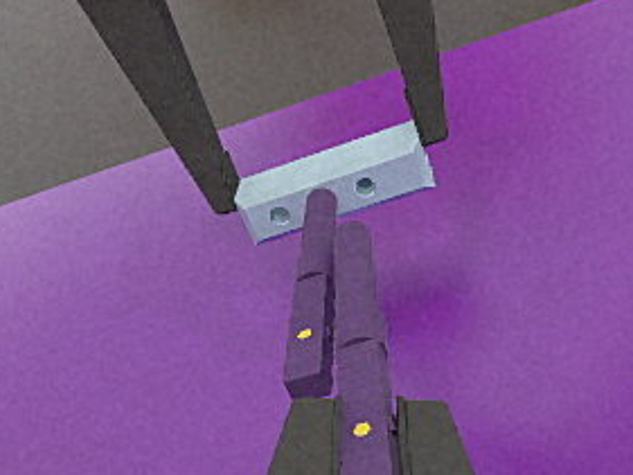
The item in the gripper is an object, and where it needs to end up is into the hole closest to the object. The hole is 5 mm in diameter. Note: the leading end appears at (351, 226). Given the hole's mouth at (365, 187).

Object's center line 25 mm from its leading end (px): (356, 286)
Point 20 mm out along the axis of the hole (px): (366, 223)
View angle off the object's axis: 27.8 degrees
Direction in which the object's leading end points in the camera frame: [0.01, -0.45, 0.90]
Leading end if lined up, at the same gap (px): (367, 238)
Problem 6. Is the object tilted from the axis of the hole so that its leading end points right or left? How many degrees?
2.1 degrees left
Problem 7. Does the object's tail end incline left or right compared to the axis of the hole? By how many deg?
2.1 degrees right
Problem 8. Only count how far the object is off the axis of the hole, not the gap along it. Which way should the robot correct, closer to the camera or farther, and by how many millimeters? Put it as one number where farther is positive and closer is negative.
+3 mm
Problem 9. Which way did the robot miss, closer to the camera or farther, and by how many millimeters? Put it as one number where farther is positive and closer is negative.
-3 mm
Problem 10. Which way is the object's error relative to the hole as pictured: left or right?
Left
